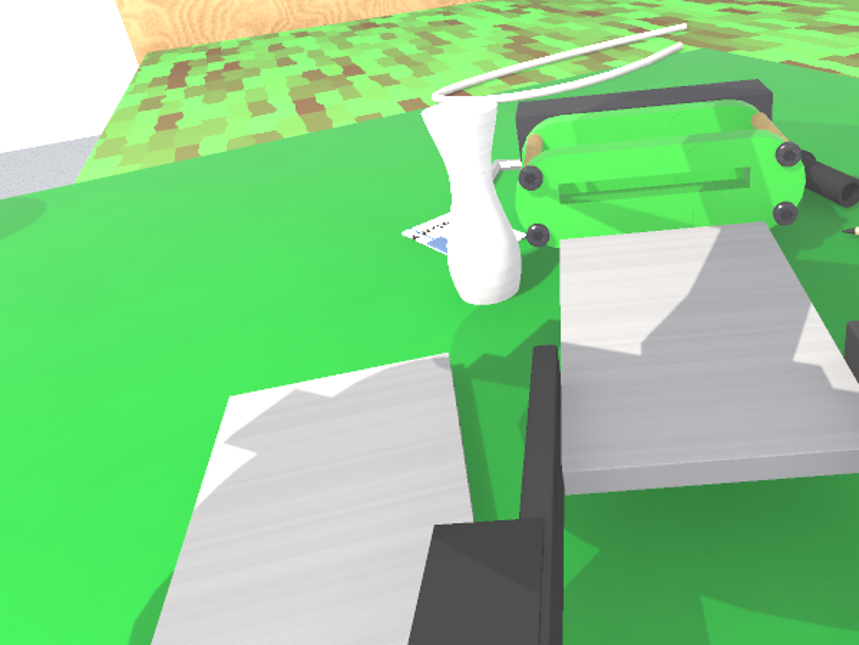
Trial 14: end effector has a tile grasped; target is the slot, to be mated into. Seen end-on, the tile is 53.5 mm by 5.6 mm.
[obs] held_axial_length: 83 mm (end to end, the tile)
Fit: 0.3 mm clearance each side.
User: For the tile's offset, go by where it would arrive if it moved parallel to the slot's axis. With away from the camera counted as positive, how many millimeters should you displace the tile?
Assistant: -7 mm
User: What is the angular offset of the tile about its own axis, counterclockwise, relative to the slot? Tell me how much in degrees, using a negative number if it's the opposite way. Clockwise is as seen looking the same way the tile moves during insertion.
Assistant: 0
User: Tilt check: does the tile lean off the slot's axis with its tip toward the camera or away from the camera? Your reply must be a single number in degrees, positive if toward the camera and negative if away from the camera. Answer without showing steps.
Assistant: 2
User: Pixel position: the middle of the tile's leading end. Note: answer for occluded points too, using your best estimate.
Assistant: (661, 239)
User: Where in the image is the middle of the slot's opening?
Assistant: (654, 185)
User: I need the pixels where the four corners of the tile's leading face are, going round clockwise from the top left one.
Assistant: (559, 239), (764, 220), (763, 239), (561, 257)
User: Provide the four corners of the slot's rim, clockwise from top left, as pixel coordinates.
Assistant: (558, 184), (750, 166), (749, 187), (560, 204)
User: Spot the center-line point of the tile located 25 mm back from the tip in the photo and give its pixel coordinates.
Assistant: (675, 288)
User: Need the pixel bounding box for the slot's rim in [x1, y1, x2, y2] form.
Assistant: [558, 166, 750, 204]
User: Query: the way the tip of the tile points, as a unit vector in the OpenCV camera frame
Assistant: [-0.01, -0.50, 0.86]
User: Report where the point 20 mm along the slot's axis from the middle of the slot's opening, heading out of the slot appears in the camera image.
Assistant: (662, 213)
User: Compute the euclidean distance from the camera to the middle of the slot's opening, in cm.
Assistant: 20.8 cm
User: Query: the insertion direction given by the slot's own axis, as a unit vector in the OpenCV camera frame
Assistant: [0.00, -0.47, 0.88]
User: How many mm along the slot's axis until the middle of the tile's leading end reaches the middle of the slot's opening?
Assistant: 20 mm
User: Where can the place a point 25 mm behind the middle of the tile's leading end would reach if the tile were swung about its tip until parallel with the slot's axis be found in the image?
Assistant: (674, 285)
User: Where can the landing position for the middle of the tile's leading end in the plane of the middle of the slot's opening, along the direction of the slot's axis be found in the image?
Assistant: (653, 209)
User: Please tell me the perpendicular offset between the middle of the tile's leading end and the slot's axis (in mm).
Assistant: 7
